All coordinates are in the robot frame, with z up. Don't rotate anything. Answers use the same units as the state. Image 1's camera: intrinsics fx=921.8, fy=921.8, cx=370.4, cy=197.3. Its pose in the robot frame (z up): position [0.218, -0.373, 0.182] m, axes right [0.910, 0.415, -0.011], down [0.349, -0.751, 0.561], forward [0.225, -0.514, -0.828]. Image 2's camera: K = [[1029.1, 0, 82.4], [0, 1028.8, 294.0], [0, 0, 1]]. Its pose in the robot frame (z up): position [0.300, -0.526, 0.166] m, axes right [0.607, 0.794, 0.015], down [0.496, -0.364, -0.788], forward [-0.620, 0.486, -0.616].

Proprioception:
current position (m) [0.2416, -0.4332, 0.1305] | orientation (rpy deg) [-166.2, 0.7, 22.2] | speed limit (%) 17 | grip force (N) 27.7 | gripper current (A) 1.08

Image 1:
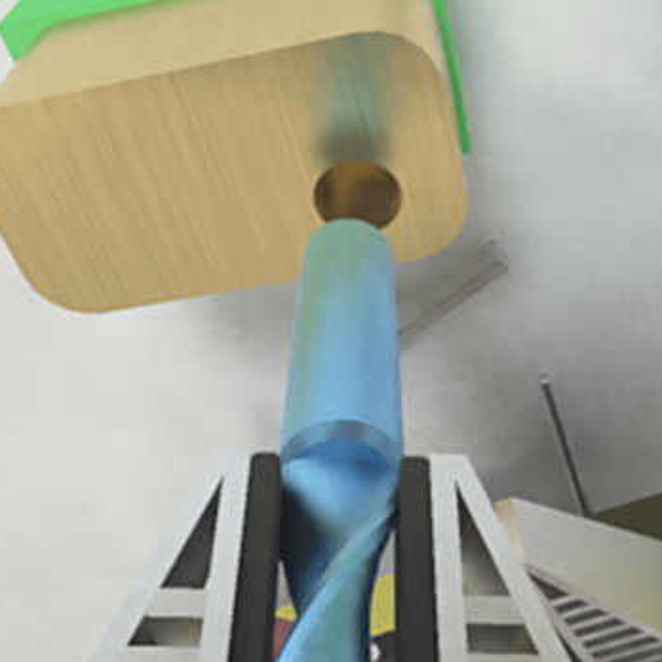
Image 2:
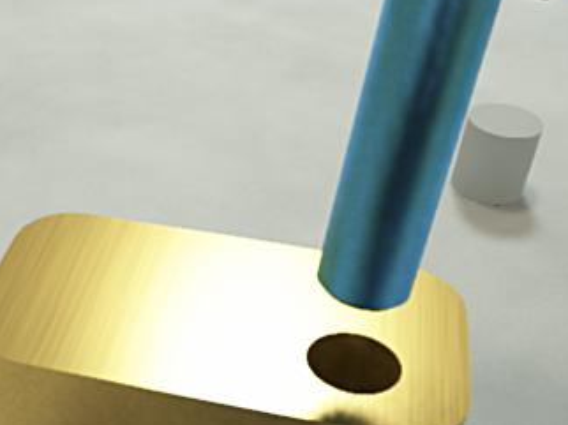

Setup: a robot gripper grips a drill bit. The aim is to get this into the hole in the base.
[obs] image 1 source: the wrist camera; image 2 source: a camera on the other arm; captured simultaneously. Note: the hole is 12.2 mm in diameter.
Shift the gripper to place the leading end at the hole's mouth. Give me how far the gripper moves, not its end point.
[0.0006, 0.0011, -0.0115]
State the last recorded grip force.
27.7 N
